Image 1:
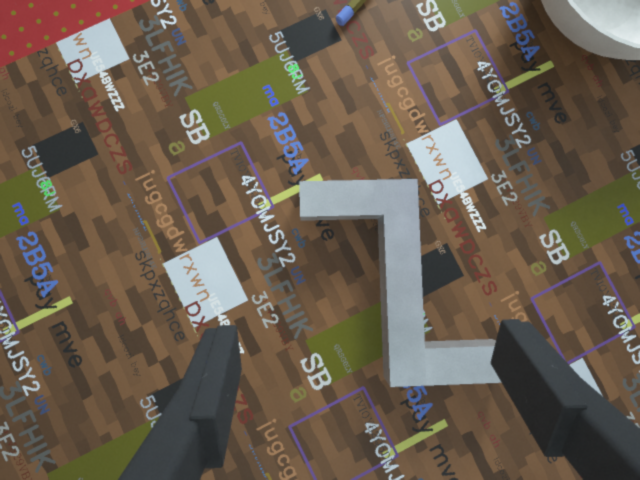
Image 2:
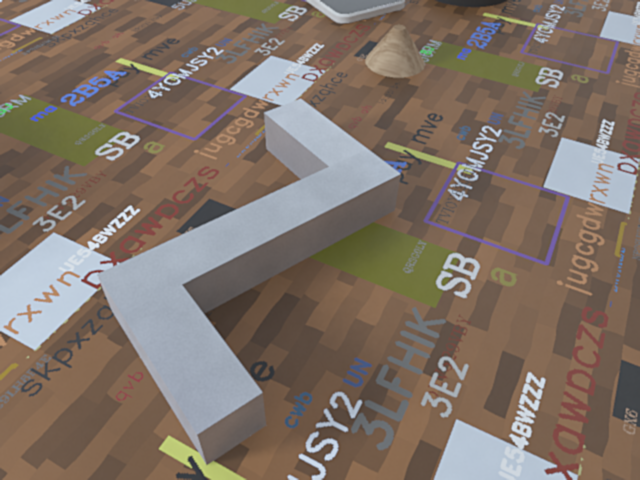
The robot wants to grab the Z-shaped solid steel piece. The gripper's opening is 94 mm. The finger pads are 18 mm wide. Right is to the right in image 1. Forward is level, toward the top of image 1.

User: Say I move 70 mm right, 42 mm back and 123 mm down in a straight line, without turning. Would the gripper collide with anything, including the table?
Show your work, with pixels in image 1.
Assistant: Path of the gripper's tip: [368, 344] to [444, 370]
Height above the table: 162 mm to 39 mm
Nothing is in the way.
Answer: No
